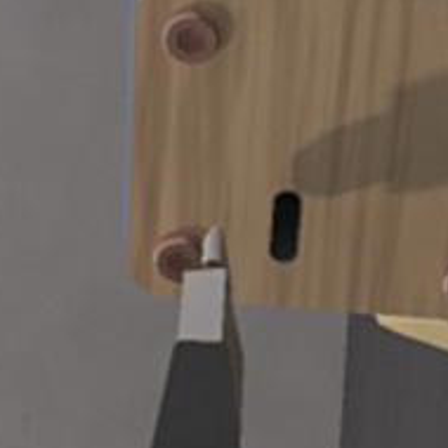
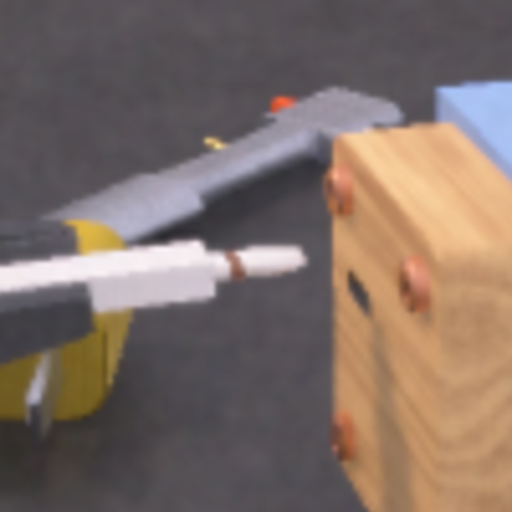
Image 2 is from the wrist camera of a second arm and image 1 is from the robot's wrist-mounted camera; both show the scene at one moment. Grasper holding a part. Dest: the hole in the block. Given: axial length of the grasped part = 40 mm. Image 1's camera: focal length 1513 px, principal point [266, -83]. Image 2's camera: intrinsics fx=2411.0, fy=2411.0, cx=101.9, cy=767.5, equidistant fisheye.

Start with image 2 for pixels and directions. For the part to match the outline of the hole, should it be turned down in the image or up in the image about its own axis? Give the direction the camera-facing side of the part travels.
down
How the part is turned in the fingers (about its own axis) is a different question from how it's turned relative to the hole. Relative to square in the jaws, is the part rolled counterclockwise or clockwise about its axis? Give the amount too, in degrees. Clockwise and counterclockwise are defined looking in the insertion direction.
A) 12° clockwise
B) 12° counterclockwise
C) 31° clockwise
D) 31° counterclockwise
B
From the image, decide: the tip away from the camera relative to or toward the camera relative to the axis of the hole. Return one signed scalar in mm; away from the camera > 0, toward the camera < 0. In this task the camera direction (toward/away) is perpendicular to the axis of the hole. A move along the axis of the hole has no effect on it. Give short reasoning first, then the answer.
Image 2: tip at [301, 257], hole at [359, 294]
Image 1: tip at [219, 243], hole at [285, 227]
Let g be the gap along the axis, d the offset away from image 2's camera, and s the offset downward in image 2
s ≈ -4.6 mm
In image 2 it looks 5.4 mm out along the axis: 0.97 g + 0.26 d = 5.4
In image 1 it looks 1.9 mm out along the axis: 0.57 g + 0.75 d - 0.34 s = 1.9
Solving: g = 6.8 mm, d = -4.8 mm
So: -4.8
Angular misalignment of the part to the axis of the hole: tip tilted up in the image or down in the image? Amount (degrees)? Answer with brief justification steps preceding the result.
Tip at [301, 257]
20 mm back along its center line: [108, 280]
If it were straight, that would be at [110, 281]
The difference has a component of 1.5 px up in the image
At about 9.78 px/mm, that's 1.5 / 9.78 = 0.2 mm
Its back end leans asin(0.2 / 20) = 1° that way, so its tip points down in the image
So: 1° down
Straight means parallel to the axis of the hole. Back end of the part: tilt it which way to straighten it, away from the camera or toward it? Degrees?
Toward the camera, 6°
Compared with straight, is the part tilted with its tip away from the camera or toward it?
It's tilted with its tip toward the camera.
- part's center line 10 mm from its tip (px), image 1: [214, 318]
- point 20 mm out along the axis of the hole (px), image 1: [276, 358]
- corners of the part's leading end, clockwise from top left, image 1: [210, 225], [221, 224], [228, 260], [218, 261]
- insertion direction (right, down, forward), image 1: [0.05, -0.39, 0.92]
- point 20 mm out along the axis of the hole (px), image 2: [174, 318]
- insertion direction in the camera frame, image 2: [0.98, -0.16, 0.13]
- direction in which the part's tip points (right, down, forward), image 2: [0.99, -0.14, 0.02]
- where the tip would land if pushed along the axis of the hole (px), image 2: [365, 249]
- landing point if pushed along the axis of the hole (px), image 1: [225, 202]
